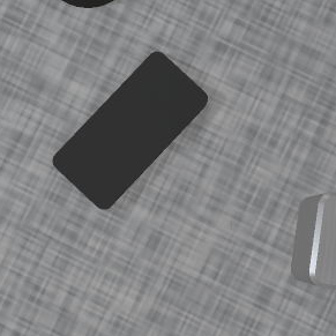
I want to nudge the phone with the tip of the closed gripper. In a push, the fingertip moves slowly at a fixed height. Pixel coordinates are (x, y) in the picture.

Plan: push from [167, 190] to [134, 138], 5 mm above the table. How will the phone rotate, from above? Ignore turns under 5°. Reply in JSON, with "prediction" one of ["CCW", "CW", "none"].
{"prediction": "none"}

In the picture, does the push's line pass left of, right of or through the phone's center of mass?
Through it

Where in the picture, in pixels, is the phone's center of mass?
[130, 130]

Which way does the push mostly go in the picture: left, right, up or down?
up
